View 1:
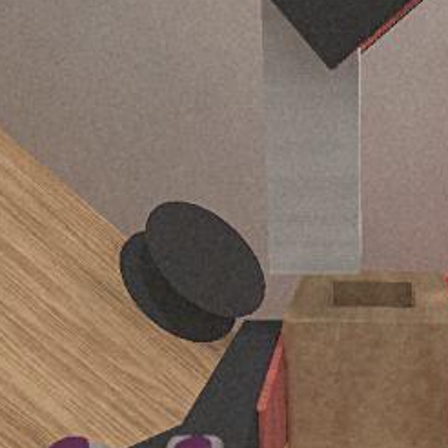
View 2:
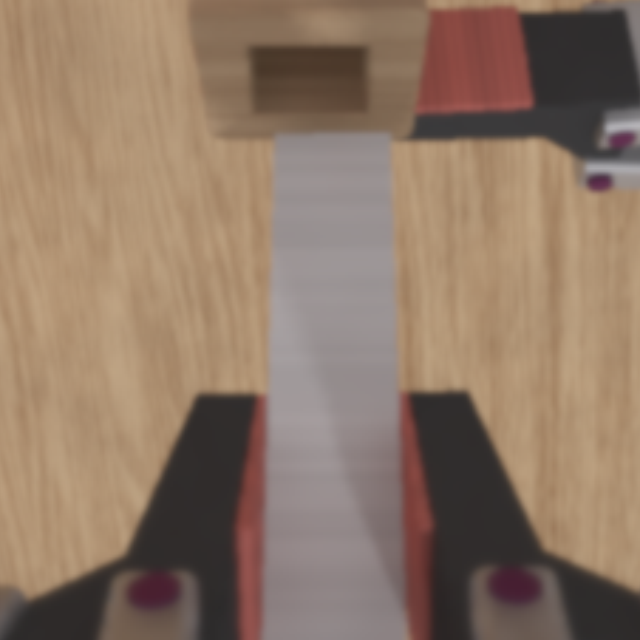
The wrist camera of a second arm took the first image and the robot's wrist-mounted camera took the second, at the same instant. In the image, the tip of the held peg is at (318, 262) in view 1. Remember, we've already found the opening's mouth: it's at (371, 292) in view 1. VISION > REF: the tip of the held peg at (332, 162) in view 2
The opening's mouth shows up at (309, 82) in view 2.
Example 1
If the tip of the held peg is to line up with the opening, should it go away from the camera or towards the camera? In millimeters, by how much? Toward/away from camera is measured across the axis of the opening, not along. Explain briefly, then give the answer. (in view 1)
View 1: tip at (318, 262), opening at (371, 292)
View 2: tip at (332, 162), opening at (309, 82)
Let g be the gap along the axis, d the offset away from view 1's camera, and s the offset to the right in view 1
s ≈ -10.0 mm
In view 1 it looks 5.5 mm out along the axis: 0.95 g + 0.31 d + 0.01 s = 5.5
In view 2 it looks 3.3 mm across the axis (right is positive): -1.0 d - 0.07 s = 3.3
Solving: g = 6.7 mm, d = -2.6 mm
Answer: 2.6 mm away

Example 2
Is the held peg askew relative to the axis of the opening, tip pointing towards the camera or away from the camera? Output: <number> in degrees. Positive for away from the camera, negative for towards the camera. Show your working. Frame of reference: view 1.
If it were straight, the held peg would be seen about 74° from end-on
It's seen about 75° from end-on
Its back end leans 75 - 74 = 1° away from the camera, so its tip points towards the camera
Answer: -1
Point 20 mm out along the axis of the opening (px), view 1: (371, 189)
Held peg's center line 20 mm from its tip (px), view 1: (316, 154)
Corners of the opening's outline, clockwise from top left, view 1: (333, 279), (411, 280), (415, 306), (326, 306)
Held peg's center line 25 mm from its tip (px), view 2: (333, 328)
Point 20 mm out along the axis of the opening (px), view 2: (309, 213)
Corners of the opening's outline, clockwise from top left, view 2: (246, 46), (370, 47), (365, 115), (253, 114)
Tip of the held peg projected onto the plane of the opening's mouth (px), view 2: (332, 122)
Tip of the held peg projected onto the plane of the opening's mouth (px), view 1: (318, 297)

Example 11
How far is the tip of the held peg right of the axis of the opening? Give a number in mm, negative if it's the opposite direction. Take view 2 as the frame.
3.2
